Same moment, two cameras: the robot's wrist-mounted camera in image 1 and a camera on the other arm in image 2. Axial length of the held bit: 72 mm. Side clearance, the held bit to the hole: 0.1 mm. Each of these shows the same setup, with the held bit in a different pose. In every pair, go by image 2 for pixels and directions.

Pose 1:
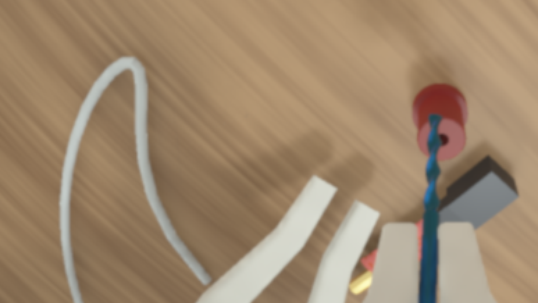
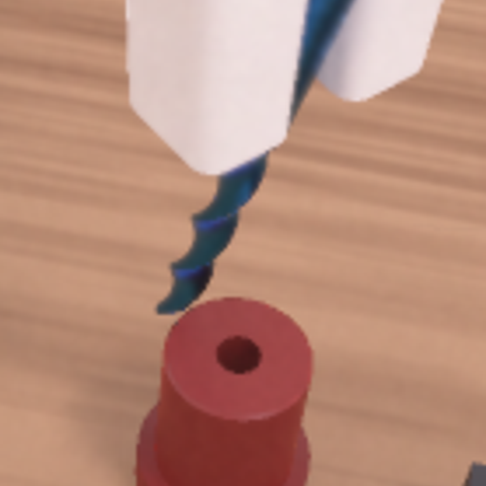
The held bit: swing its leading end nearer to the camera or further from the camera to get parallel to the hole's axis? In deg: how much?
nearer, 14 deg
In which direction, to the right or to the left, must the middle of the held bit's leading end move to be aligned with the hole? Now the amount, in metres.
right, 0.0075 m
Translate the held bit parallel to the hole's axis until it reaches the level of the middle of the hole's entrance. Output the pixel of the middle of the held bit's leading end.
(173, 307)
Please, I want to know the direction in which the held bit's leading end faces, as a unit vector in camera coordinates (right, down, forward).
[-0.15, 0.42, 0.90]

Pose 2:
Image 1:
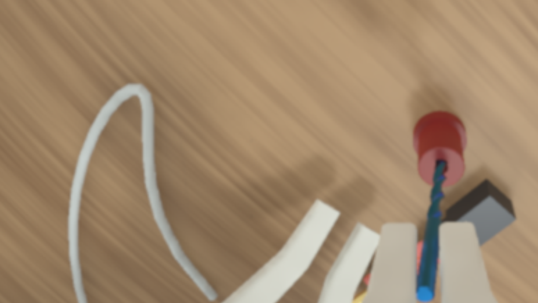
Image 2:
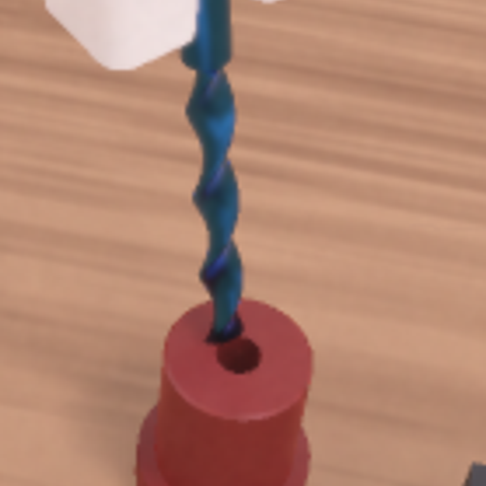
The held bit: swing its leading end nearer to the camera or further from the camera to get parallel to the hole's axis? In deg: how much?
0 deg
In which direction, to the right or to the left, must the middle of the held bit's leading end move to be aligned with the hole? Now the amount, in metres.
right, 0.0018 m
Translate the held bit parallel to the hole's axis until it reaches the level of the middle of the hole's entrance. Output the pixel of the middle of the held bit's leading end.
(224, 337)
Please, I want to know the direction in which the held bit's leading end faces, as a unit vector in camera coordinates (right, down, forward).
[0.09, 0.66, 0.74]

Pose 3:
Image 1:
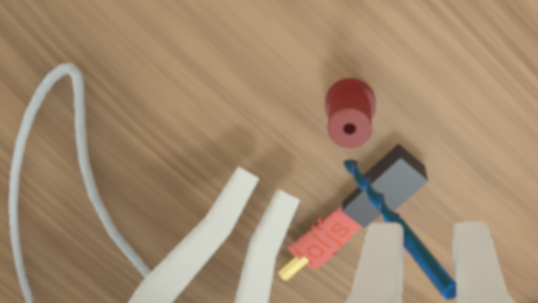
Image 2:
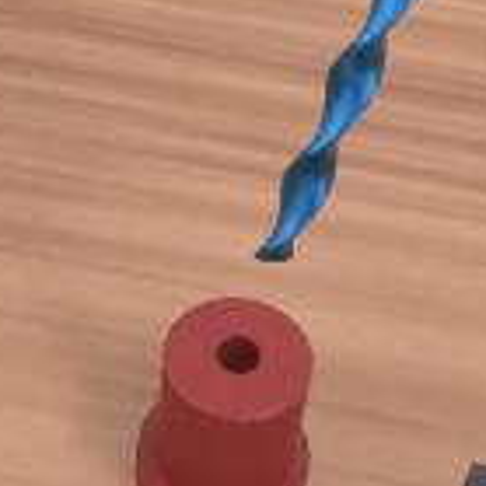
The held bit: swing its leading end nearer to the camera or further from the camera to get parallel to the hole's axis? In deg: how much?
further, 15 deg
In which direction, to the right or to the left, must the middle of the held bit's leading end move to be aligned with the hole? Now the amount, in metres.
left, 0.0018 m
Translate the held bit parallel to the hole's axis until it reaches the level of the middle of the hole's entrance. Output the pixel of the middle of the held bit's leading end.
(253, 371)
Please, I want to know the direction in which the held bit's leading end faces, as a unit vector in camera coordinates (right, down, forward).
[-0.28, 0.76, 0.58]

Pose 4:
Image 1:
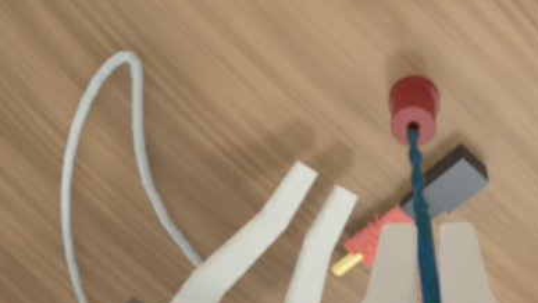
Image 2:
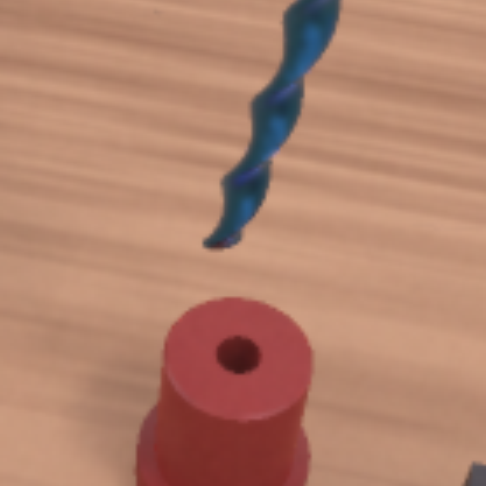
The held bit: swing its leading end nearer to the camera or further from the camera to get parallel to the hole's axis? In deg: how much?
nearer, 3 deg
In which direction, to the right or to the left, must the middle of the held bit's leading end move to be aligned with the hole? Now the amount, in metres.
right, 0.0033 m
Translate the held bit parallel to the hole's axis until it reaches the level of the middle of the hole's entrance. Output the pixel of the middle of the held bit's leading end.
(212, 322)
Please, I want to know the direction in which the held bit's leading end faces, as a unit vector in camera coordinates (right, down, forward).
[-0.17, 0.57, 0.80]

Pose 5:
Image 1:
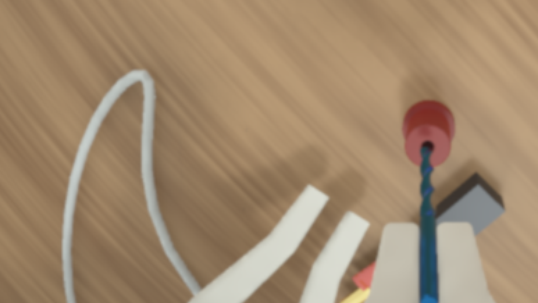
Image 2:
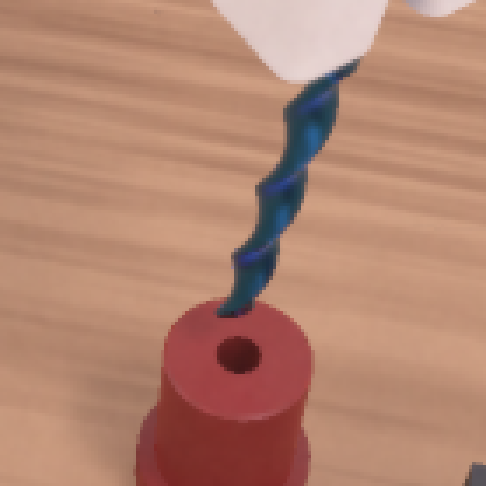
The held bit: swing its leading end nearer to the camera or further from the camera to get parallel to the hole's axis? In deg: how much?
nearer, 5 deg
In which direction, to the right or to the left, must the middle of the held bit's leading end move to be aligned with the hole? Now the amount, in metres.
right, 0.0011 m
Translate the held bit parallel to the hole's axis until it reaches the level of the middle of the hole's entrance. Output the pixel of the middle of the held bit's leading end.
(229, 346)
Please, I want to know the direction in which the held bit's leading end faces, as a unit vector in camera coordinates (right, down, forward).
[-0.13, 0.55, 0.82]

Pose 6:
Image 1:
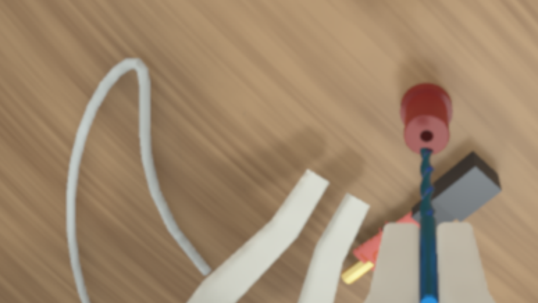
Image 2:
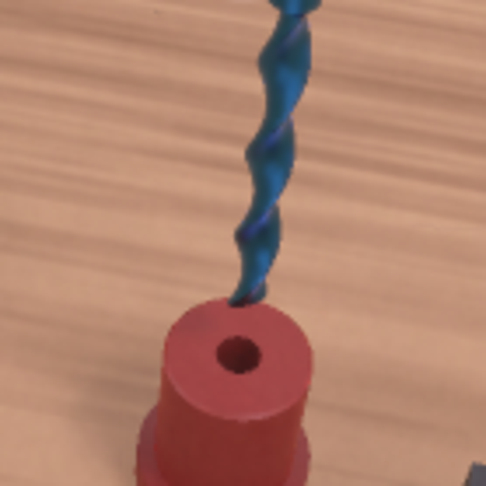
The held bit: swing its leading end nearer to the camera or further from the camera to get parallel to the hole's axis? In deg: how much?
0 deg
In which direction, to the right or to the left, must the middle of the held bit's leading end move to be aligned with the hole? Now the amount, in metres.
0.0000 m
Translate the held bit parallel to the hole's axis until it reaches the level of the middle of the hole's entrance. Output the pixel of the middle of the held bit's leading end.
(238, 354)
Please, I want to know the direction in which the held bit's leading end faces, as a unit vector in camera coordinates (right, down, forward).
[-0.03, 0.64, 0.77]
